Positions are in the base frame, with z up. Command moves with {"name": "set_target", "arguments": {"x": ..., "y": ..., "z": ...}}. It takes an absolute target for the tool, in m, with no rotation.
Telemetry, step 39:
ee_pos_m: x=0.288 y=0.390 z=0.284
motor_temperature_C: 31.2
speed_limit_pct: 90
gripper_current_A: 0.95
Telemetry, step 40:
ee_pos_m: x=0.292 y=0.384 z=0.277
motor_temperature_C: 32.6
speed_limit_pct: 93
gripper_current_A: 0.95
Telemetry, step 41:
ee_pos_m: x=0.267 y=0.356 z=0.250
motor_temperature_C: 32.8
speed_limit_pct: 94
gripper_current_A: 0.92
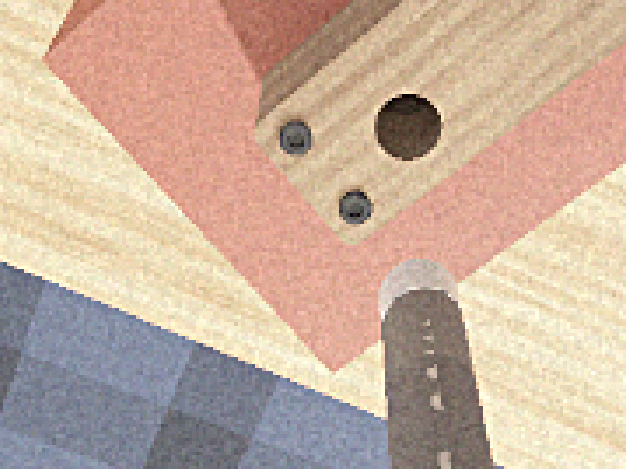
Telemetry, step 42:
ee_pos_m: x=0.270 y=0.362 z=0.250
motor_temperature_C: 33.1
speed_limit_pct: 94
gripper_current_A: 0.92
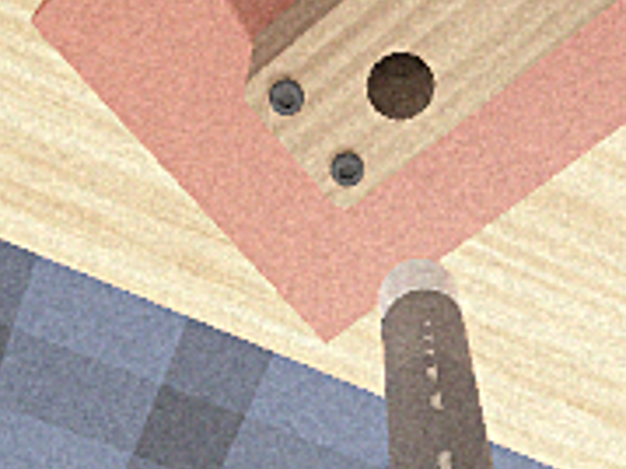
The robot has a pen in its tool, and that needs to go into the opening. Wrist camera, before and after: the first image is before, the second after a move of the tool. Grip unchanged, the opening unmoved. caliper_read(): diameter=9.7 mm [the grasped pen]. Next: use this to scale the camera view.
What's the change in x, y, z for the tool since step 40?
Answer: x=-0.022 y=-0.022 z=-0.027
